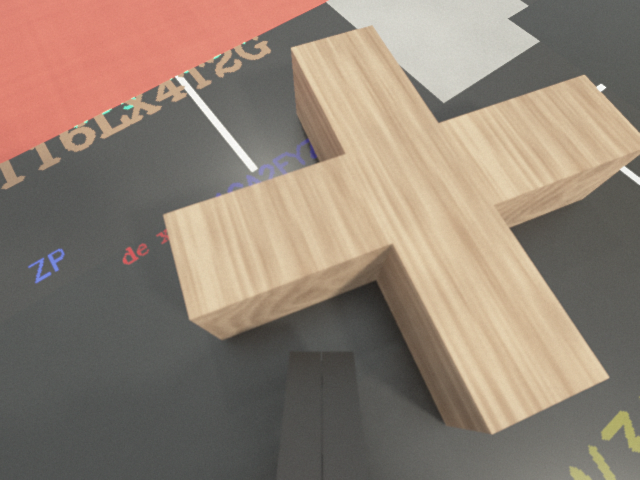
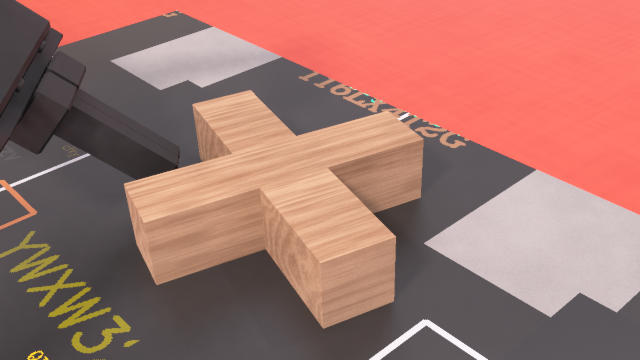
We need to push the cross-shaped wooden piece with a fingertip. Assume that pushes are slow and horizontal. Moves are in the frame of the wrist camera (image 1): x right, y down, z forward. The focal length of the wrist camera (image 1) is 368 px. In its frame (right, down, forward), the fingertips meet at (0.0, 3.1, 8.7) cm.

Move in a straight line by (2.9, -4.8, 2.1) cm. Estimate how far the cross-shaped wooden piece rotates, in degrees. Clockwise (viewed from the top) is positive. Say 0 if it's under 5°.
0

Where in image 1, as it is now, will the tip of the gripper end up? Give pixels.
(418, 182)

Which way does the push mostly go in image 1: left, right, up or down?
up

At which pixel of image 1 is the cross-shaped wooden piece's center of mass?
(405, 205)
